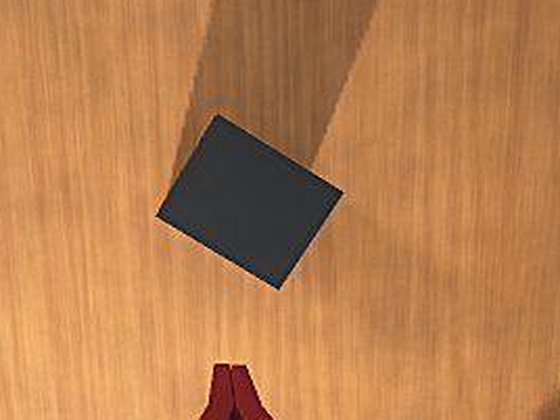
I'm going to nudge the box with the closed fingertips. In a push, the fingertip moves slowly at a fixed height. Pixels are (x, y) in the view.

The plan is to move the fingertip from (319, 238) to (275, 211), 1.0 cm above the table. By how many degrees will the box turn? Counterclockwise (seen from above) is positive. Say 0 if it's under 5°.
0
